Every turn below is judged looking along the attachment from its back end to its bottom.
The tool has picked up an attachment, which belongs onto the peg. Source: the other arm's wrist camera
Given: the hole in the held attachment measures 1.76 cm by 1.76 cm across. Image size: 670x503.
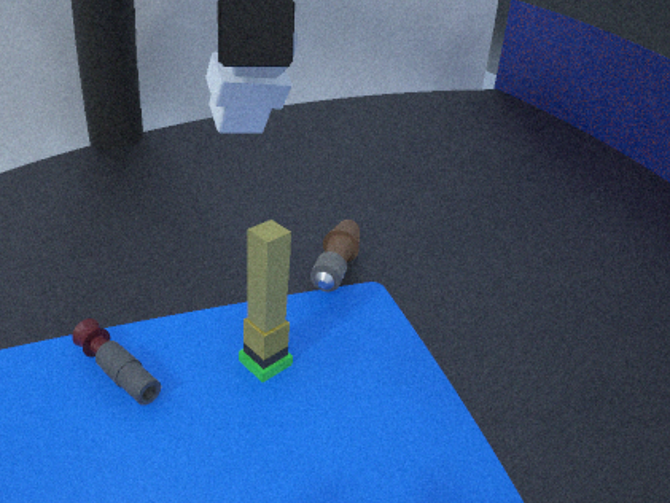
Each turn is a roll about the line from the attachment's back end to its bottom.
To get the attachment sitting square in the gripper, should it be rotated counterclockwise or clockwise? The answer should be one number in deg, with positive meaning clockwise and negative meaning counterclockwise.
18

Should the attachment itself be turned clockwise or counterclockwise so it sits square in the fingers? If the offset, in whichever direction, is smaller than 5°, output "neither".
Clockwise
